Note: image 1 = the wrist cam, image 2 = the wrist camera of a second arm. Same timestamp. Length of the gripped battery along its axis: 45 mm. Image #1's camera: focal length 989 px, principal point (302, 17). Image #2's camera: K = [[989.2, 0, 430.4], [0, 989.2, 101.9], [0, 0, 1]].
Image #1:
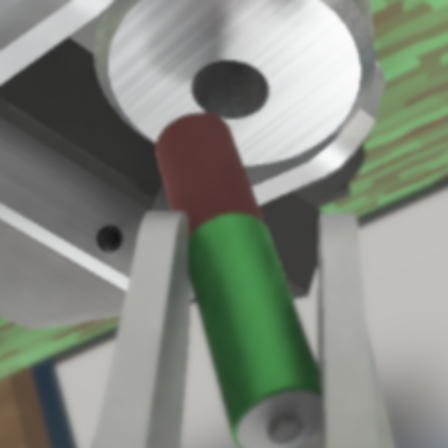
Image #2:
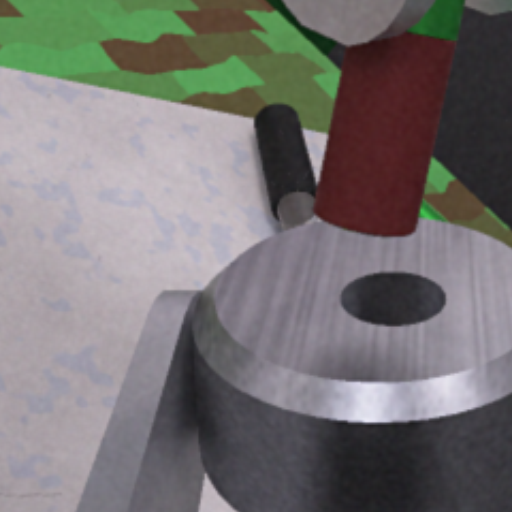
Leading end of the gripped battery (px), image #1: (193, 141)
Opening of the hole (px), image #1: (230, 90)
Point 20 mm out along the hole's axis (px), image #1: (220, 193)
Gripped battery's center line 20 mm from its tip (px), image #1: (227, 248)
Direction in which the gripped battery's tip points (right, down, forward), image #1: [-0.29, -0.54, 0.79]
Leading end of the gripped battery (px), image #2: (363, 223)
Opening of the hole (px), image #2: (393, 297)
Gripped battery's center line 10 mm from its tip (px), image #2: (384, 125)
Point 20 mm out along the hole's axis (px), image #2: (396, 120)
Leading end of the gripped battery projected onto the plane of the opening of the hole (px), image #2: (363, 313)
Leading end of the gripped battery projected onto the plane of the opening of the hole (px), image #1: (199, 91)
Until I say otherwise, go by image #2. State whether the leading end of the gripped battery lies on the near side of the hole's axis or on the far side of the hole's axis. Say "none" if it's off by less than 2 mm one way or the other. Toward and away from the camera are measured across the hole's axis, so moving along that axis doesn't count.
Near side
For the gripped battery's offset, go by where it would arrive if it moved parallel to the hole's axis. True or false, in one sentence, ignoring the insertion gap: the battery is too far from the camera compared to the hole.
False, it is not too far from the camera.
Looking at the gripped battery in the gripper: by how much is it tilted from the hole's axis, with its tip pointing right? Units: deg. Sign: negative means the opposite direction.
-11
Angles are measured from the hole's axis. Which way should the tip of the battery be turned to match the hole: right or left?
Right
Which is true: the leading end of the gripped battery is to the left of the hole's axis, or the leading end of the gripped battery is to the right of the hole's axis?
Left
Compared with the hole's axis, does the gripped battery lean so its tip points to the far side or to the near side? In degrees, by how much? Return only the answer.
Near side, 13°
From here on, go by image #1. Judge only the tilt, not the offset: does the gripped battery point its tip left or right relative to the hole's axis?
Left
